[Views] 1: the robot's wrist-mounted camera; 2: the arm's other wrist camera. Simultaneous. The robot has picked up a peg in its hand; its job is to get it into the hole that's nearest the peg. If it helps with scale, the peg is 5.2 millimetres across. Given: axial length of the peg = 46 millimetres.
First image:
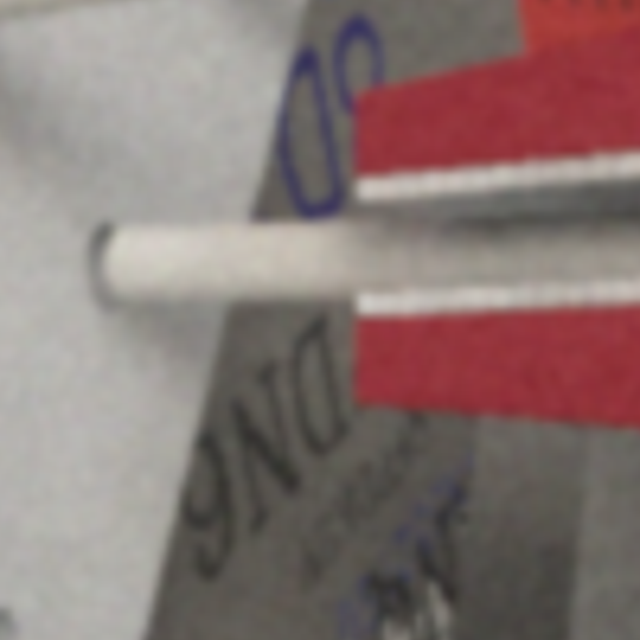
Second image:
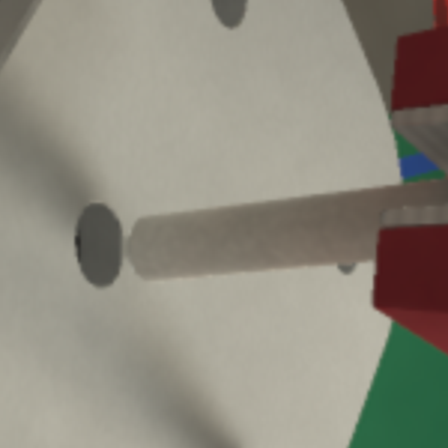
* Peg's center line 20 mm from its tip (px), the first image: (376, 260)
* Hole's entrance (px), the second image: (100, 244)
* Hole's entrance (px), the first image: (110, 267)
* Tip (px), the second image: (138, 250)
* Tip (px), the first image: (115, 265)
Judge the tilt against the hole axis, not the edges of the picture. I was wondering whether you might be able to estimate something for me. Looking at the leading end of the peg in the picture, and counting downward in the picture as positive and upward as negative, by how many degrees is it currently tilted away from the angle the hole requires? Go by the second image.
+2°
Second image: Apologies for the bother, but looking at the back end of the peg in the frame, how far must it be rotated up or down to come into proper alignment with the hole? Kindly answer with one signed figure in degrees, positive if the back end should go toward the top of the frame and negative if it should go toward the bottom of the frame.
-2°
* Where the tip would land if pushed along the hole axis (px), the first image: (92, 266)
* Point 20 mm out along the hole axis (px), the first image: (363, 249)
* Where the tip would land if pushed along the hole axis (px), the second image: (116, 251)
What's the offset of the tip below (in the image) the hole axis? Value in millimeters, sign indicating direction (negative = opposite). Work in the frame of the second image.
+1
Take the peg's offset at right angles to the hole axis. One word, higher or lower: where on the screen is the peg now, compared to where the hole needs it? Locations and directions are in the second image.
lower
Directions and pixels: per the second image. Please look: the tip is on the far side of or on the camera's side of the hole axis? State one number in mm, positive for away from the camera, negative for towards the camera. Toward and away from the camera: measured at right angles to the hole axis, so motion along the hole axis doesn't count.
+2
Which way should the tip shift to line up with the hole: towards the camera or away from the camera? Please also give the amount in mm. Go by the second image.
2 mm towards
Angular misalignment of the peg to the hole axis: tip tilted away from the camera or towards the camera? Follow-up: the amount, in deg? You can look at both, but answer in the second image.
1 degree towards
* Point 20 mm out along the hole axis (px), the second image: (338, 229)
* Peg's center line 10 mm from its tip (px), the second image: (253, 237)
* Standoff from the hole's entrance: 2 mm
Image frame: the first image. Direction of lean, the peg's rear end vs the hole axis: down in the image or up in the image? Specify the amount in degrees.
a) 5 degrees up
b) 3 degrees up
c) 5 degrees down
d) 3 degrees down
d
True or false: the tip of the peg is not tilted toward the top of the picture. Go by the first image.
False
